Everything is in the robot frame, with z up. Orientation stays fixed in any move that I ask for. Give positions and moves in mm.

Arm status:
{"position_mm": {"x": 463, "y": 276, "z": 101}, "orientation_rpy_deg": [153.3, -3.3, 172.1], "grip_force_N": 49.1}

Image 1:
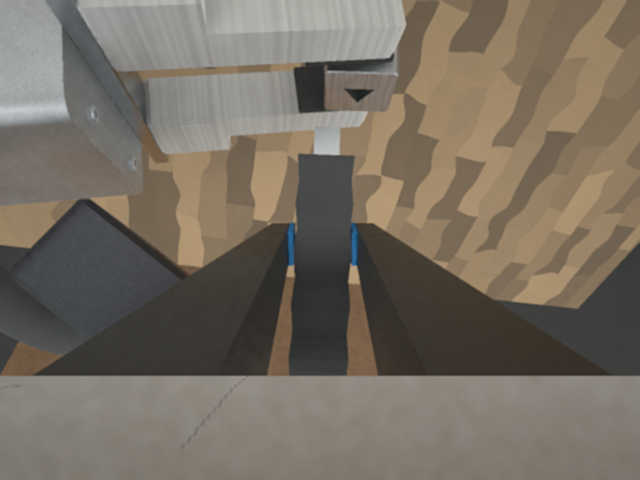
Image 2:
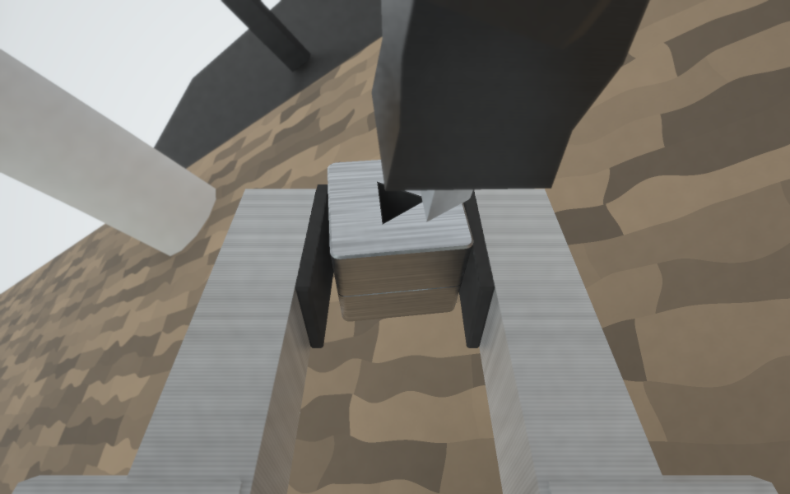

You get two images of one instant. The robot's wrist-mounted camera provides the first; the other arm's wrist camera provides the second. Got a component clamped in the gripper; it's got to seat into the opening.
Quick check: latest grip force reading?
49.1 N

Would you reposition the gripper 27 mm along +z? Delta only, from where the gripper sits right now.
{"x": 0, "y": 0, "z": 27}
